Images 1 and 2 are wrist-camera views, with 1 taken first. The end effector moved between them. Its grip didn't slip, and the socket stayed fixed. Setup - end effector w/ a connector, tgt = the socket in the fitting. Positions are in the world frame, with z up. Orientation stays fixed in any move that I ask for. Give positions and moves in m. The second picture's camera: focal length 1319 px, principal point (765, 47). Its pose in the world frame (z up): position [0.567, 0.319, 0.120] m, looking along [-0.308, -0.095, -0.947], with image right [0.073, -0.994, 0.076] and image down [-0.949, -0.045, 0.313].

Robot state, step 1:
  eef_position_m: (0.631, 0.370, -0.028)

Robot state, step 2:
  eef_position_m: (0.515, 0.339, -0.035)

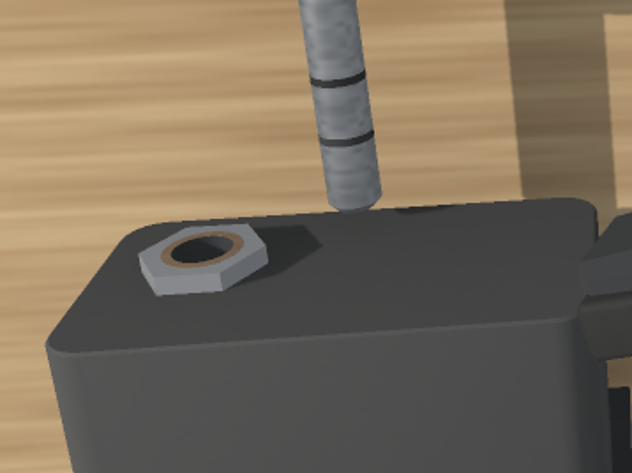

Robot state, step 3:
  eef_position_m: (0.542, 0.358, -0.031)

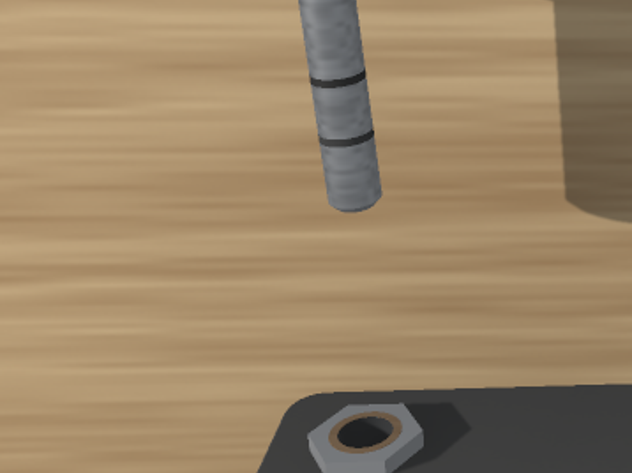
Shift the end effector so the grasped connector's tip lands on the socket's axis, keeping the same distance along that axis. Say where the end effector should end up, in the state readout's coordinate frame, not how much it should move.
(0.542, 0.358, -0.025)
